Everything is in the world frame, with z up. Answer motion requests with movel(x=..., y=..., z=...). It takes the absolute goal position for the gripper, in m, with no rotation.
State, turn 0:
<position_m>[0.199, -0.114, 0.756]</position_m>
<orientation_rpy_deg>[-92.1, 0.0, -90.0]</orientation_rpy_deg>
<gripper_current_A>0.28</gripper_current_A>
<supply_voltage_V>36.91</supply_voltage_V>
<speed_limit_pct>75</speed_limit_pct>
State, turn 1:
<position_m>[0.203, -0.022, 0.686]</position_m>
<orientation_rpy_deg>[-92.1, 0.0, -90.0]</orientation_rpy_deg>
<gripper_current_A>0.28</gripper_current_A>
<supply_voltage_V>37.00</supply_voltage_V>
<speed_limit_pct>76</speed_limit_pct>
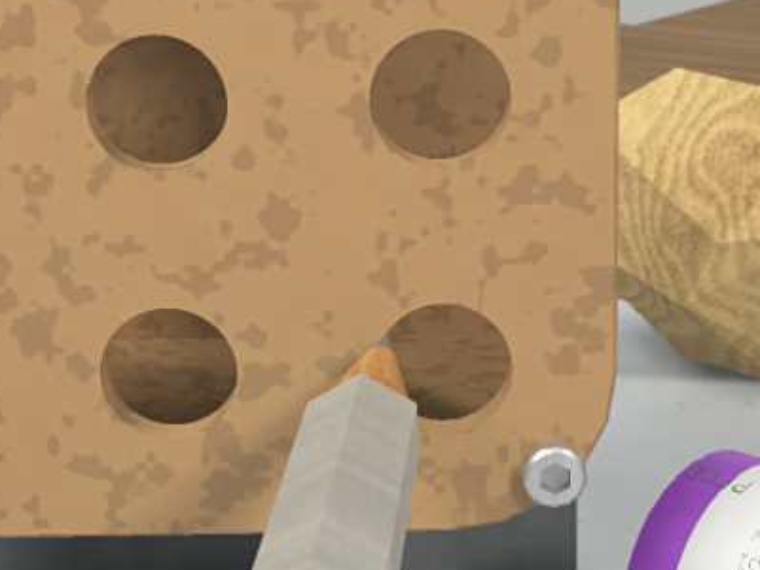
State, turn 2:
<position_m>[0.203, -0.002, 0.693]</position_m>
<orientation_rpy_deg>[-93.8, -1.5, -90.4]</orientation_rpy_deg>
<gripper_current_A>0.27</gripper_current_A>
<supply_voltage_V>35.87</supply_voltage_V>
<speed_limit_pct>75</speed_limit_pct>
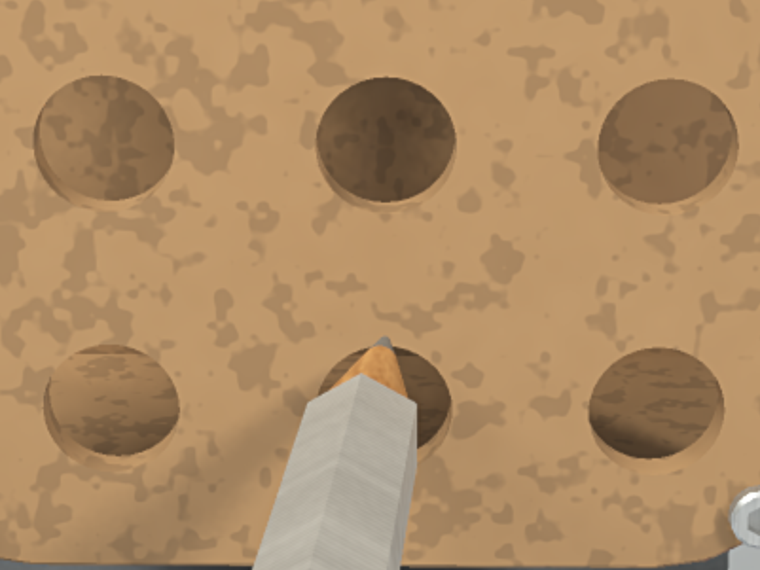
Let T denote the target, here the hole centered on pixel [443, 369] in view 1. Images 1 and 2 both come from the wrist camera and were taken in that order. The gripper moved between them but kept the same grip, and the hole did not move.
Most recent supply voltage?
35.87 V
